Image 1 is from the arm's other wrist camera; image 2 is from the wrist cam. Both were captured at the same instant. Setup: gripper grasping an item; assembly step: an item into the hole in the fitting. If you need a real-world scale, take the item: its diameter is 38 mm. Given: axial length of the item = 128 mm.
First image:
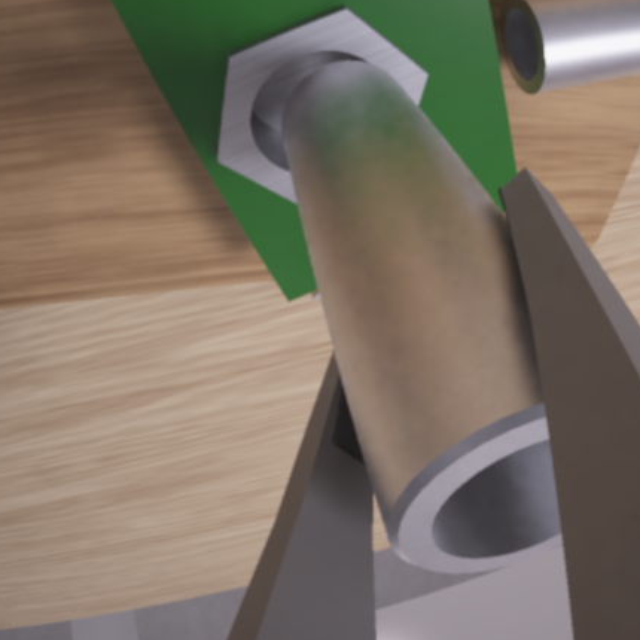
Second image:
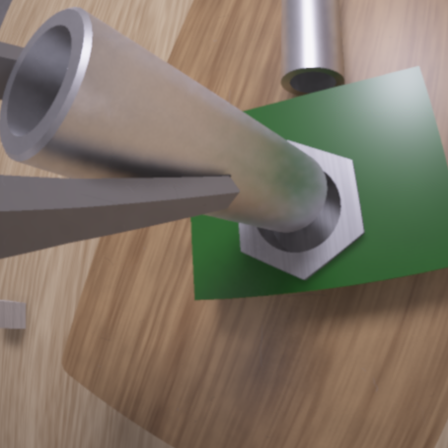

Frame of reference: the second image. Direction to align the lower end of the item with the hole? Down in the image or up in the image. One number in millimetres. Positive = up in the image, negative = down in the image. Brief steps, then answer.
Tip at (288, 191), hole at (296, 207)
Gap along the axis ≈ 9.7 mm
Pushed straight in, it lands at (293, 195)
Its miss has a component of 11.9 px up in the image
Scale that way ≈ 2.04 px/mm
Offset = 11.9 / 2.04 = 5.8 mm
Final answer: -5.8
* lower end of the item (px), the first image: (346, 123)
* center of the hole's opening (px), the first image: (321, 116)
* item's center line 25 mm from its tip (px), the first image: (363, 158)
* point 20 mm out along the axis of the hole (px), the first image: (335, 150)
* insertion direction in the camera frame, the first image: [-0.33, -0.70, 0.63]
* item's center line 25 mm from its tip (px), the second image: (261, 180)
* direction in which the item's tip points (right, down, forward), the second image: [0.55, 0.32, 0.77]
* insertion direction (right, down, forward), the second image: [0.41, 0.36, 0.84]
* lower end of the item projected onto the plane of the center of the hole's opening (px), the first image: (339, 107)
